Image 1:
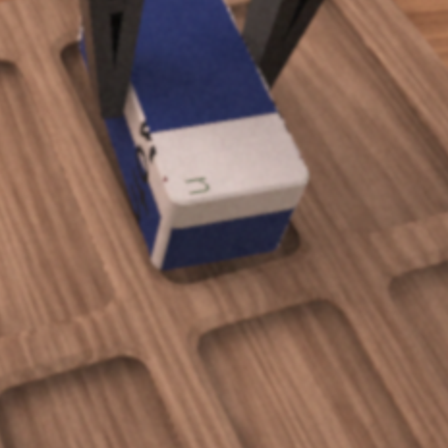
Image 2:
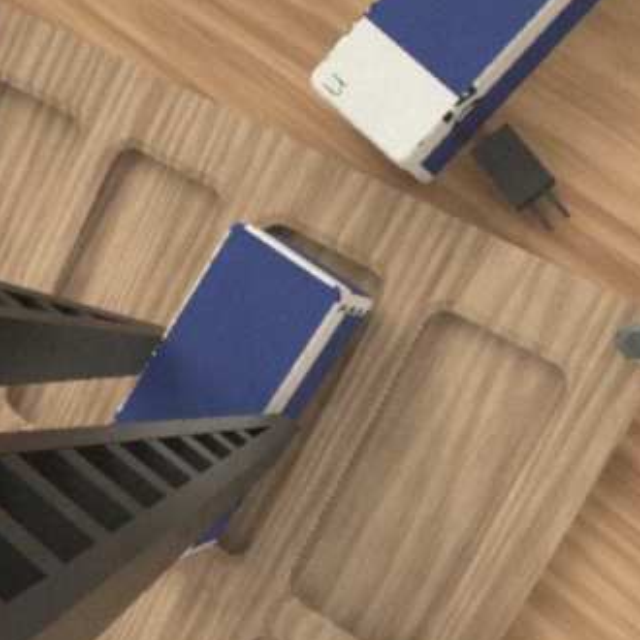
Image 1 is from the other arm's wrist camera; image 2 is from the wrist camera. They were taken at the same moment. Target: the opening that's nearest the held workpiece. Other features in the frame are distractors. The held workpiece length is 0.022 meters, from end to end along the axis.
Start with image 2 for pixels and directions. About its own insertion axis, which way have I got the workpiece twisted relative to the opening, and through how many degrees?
Clockwise, through 6 degrees.
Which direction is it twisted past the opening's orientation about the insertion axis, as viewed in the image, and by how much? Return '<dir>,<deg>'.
clockwise,6
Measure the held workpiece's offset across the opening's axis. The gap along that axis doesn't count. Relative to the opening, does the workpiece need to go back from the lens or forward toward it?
Forward toward the lens, 1 mm.
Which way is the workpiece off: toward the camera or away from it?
Away from the camera, 1 mm.
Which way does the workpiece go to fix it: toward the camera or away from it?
Toward the camera, 1 mm.
